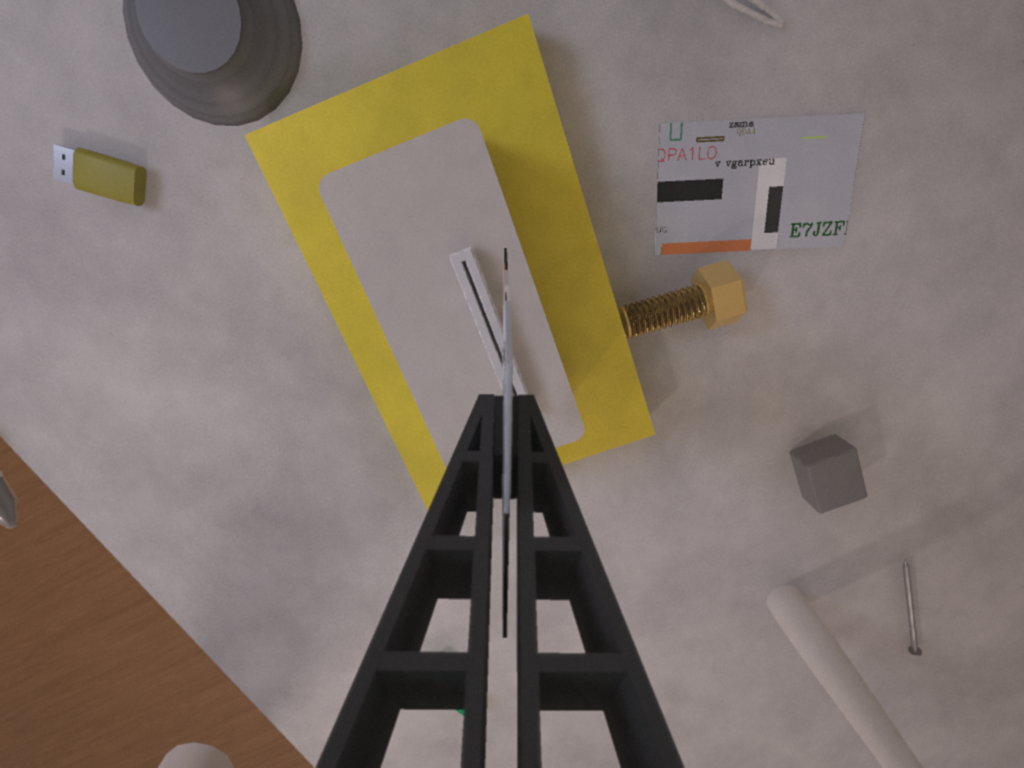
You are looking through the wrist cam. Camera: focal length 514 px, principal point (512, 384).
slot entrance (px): (493, 337)
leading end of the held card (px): (504, 336)
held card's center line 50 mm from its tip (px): (505, 412)
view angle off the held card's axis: 20 deg
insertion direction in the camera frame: [-0.01, -0.33, 0.95]
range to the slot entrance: 17.8 cm
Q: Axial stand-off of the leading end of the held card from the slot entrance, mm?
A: Can't tell exactly when looking along the axis: about 6 to 25 mm. A side view would help.
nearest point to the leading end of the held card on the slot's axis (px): (491, 350)
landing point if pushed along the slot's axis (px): (504, 324)
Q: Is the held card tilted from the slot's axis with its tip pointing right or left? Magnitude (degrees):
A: 0 deg
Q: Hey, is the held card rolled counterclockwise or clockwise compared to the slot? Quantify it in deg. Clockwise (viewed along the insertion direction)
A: clockwise, 21 deg
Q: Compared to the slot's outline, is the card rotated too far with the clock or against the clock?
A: with
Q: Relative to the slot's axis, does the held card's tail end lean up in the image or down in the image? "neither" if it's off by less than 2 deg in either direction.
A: down
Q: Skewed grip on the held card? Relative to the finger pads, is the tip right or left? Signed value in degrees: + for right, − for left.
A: -1
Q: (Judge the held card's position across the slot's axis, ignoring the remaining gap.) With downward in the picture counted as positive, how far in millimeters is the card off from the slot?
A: -5 mm
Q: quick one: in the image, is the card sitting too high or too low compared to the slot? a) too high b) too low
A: a
